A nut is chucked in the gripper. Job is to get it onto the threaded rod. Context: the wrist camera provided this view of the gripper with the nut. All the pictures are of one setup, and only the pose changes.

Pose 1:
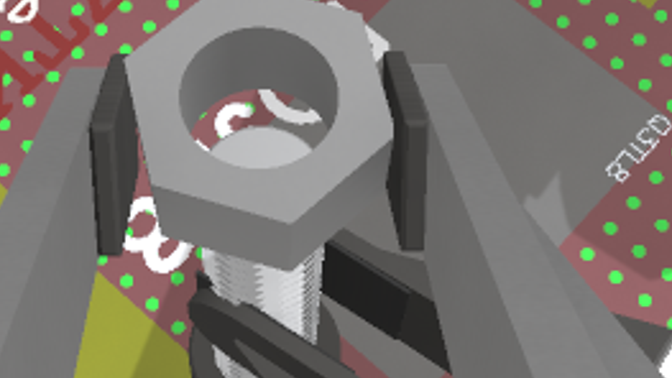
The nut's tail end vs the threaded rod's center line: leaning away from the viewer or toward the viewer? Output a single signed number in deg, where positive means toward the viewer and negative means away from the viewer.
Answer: 0.4
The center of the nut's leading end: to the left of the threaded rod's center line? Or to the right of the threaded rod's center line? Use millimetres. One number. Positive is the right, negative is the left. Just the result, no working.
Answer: 0.0
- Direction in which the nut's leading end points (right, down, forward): [-0.03, 0.37, 0.93]

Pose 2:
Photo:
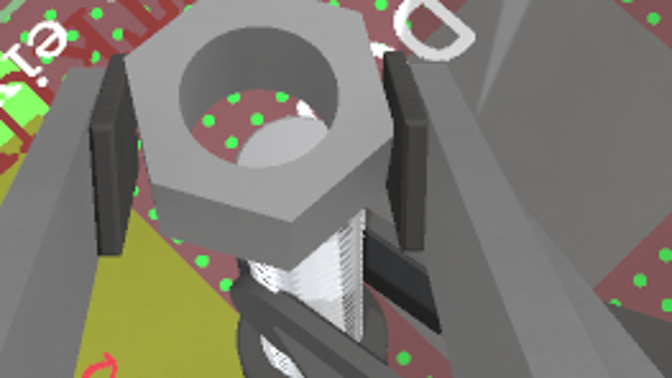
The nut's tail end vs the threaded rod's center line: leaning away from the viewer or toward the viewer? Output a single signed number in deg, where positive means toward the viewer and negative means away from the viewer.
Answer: -0.5
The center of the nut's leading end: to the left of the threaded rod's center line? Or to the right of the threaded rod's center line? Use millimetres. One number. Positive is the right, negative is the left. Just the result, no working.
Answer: -4.0
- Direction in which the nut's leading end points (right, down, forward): [-0.03, 0.38, 0.93]

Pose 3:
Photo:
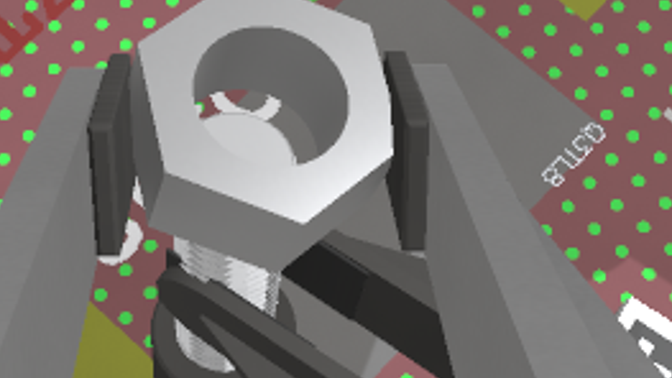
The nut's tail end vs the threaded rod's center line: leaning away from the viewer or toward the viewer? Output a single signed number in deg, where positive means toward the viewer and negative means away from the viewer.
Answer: -1.0
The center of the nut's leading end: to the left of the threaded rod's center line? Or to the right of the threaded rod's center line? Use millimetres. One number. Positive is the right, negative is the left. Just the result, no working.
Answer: 1.3
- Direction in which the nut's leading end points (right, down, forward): [-0.24, 0.38, 0.89]

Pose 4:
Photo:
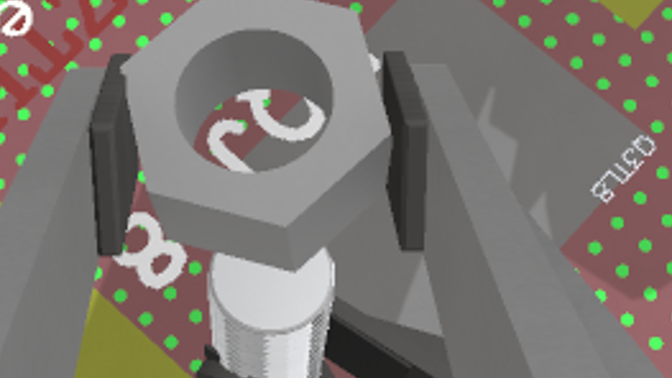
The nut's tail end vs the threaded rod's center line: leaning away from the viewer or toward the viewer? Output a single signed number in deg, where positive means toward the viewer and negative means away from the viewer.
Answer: 0.1
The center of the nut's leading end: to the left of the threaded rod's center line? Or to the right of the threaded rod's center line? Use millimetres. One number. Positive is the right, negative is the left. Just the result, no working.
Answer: -1.2
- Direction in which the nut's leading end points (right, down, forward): [0.05, 0.34, 0.94]

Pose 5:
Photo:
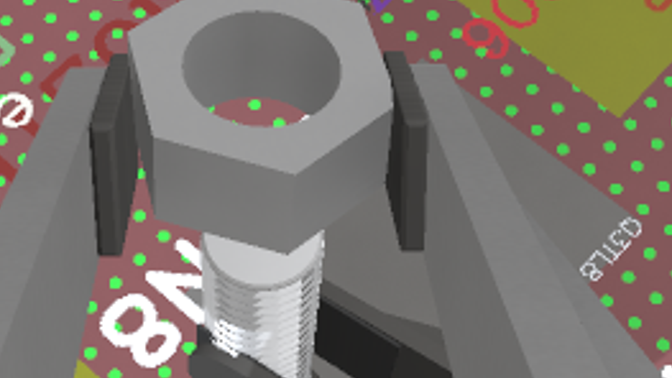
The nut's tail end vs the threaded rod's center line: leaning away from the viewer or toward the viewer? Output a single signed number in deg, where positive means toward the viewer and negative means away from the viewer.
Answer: -8.6
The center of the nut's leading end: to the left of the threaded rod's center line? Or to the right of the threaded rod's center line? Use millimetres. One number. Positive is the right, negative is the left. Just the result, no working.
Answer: -0.8
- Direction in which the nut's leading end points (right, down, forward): [-0.08, 0.58, 0.81]
